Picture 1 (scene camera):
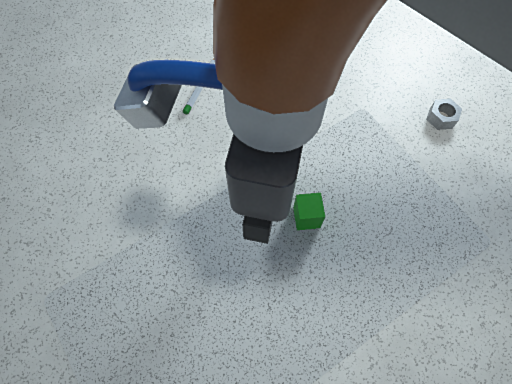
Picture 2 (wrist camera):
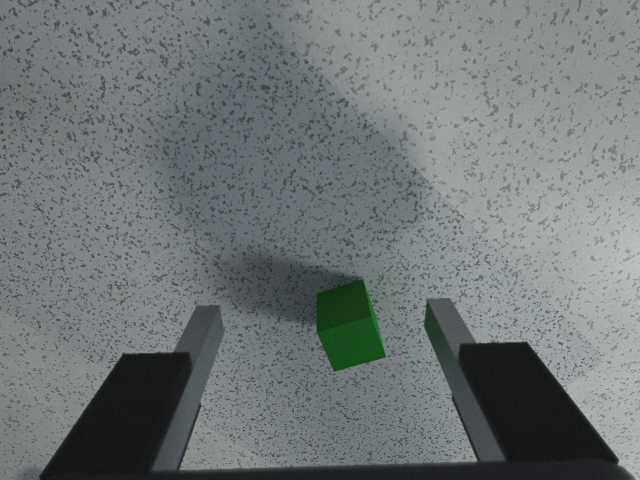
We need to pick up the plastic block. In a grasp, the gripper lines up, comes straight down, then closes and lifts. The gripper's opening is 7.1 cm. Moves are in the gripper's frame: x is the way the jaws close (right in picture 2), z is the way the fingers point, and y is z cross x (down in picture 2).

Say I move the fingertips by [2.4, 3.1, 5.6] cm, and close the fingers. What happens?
It's held firmly, and lifts cleanly.

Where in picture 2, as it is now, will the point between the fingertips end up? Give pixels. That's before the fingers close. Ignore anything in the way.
[369, 298]

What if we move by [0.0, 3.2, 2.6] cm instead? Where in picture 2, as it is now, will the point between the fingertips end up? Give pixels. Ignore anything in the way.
[324, 339]

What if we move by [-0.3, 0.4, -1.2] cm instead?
[314, 346]
